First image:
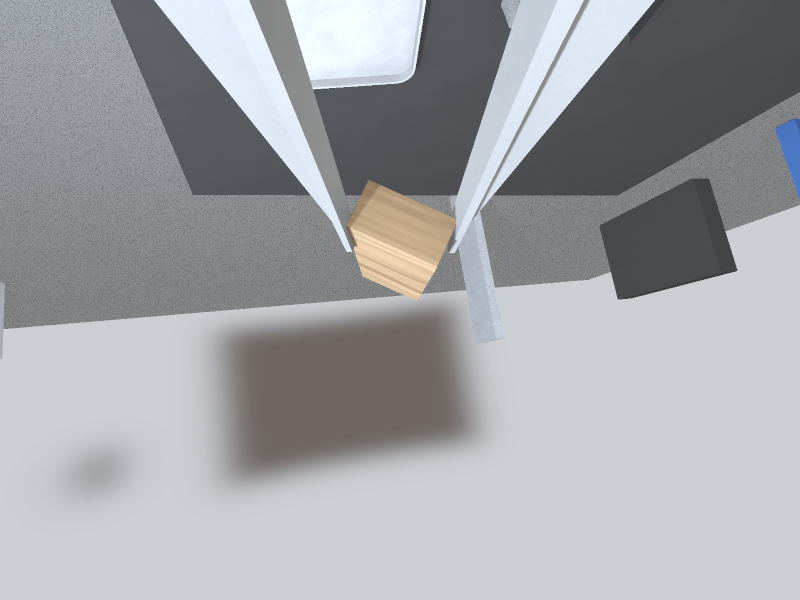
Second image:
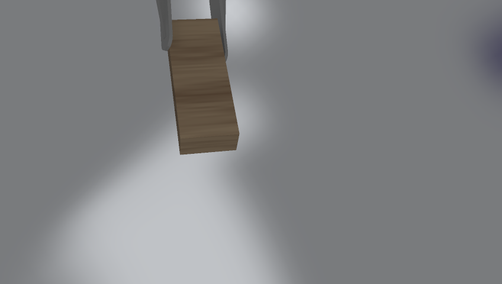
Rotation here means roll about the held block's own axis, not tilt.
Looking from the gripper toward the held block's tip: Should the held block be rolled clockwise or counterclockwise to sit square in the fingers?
Counterclockwise
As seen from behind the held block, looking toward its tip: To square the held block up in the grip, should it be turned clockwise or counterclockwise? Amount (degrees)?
Counterclockwise, 24 deg
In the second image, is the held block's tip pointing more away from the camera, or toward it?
Toward
